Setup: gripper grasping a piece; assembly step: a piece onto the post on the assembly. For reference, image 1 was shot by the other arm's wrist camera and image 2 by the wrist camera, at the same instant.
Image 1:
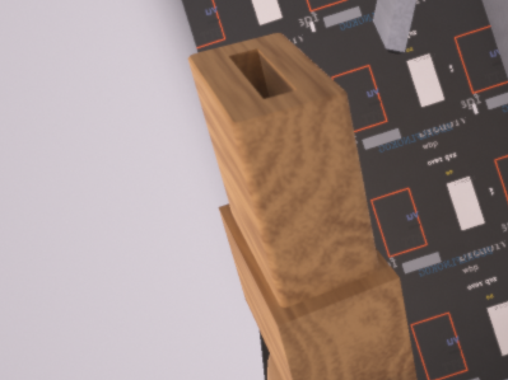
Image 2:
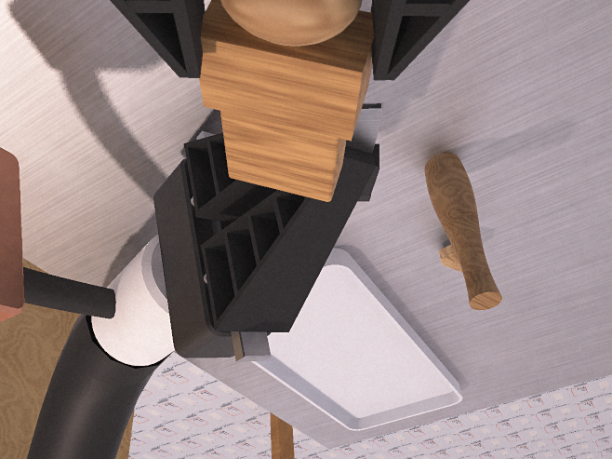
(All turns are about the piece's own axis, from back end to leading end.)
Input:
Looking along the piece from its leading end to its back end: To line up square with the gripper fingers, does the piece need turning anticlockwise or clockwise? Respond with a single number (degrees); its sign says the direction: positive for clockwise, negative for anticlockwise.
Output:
16.0
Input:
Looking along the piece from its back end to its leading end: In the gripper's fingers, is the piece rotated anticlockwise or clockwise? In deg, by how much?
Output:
16.0° clockwise
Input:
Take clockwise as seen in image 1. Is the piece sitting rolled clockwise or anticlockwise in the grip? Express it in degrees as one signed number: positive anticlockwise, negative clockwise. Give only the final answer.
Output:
16.0
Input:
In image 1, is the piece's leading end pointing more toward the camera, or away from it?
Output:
Toward
